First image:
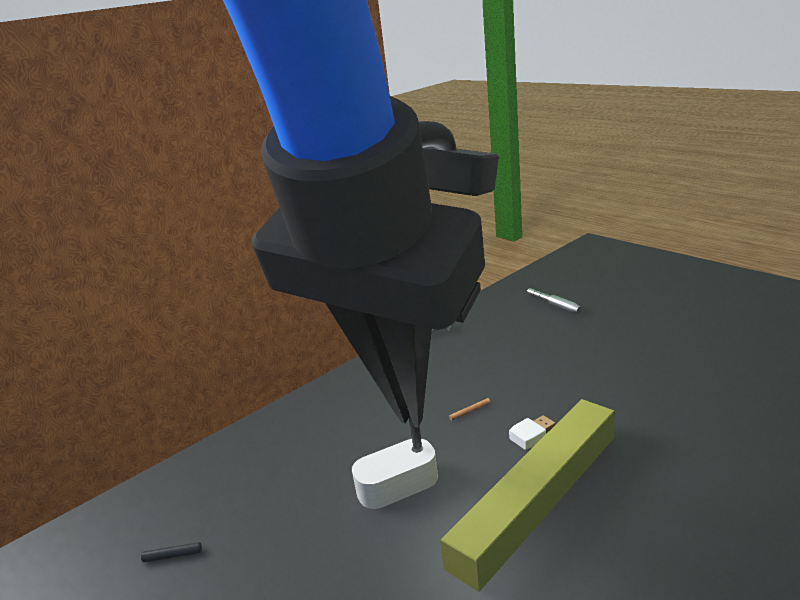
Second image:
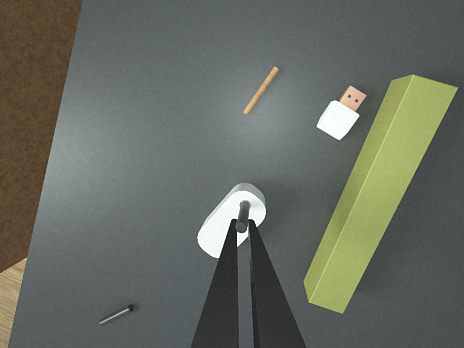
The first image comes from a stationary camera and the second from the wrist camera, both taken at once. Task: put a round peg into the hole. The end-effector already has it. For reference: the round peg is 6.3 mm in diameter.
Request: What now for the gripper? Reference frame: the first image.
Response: It's lined up and straight, so slide it straight in.
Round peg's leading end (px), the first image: (417, 446)
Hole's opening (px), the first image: (417, 448)
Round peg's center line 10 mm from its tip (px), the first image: (415, 434)
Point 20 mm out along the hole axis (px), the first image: (414, 424)
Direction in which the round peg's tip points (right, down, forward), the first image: [0.12, 0.89, 0.44]
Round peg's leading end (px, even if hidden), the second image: (245, 205)
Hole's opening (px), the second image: (245, 205)
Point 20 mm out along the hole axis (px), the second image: (243, 217)
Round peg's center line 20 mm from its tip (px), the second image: (243, 217)
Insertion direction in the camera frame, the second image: [0.12, -0.23, 0.97]
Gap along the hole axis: 1.1 mm
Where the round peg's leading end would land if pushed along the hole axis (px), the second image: (245, 204)
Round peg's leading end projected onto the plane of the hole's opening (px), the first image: (417, 448)
